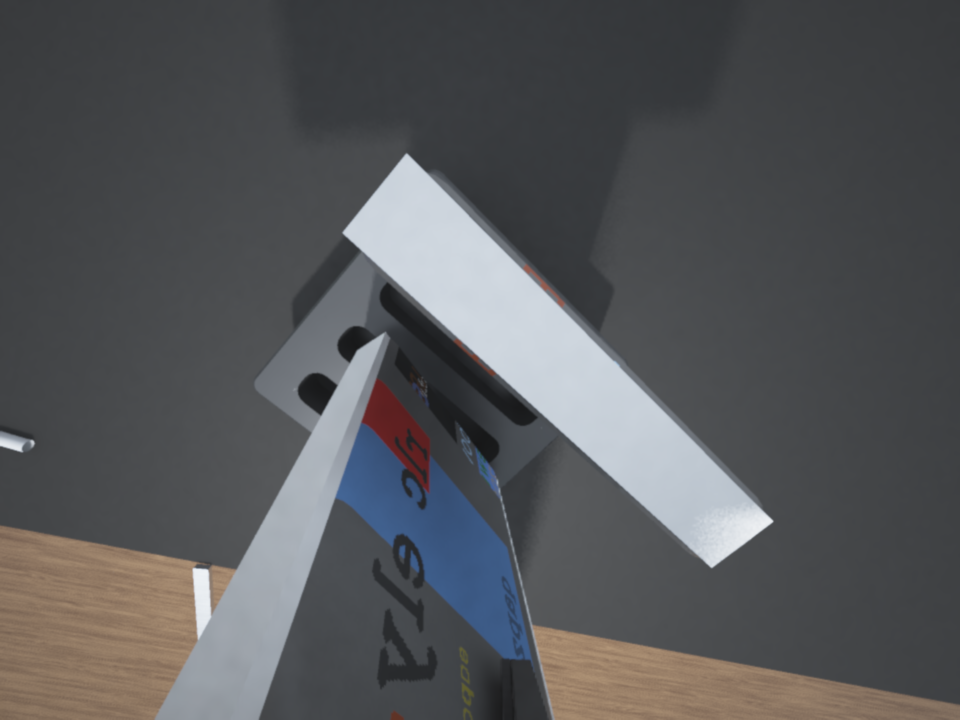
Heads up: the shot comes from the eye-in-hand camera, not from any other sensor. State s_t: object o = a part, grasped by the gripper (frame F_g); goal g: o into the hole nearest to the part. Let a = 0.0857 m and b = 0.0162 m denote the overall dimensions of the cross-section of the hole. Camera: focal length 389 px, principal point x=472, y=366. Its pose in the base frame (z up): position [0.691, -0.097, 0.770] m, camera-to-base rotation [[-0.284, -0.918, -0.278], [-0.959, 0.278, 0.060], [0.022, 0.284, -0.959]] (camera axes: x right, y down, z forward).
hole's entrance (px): x=422, y=400
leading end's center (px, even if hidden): x=433, y=420
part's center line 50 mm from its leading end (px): x=433, y=501
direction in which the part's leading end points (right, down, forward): [-0.09, -0.37, 0.93]
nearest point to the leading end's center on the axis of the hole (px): x=420, y=404
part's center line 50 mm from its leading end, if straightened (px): x=421, y=489
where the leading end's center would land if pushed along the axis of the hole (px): x=434, y=415
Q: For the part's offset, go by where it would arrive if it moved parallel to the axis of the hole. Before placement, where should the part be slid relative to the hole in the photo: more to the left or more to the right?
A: It should be slid more to the left.
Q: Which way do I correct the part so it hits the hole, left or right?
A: left
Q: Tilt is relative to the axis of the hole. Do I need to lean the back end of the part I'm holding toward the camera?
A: Yes.
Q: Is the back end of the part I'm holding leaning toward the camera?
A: No.
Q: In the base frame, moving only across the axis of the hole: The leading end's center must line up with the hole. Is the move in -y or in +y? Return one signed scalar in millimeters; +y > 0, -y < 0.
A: 2.8
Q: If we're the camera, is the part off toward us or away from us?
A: away from us
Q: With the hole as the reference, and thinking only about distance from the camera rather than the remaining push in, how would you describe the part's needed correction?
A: Closer to the camera
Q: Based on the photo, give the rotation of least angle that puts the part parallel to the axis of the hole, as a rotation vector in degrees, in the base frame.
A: [-2, 6, 0]
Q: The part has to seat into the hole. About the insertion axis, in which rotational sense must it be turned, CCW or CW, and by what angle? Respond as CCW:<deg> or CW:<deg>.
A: CCW:14
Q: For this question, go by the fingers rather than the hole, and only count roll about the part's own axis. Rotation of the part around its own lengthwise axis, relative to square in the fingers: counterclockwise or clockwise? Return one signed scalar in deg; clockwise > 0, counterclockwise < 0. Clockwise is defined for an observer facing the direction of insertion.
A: -31
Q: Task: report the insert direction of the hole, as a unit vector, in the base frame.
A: [0.00, 0.00, -1.00]
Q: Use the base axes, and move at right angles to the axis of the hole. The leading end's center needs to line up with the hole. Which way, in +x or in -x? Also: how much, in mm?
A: +x, 8.5 mm
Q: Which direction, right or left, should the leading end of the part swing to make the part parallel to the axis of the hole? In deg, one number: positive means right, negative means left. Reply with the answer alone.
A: 5
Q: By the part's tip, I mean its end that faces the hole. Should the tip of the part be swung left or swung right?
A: It should be swung right.
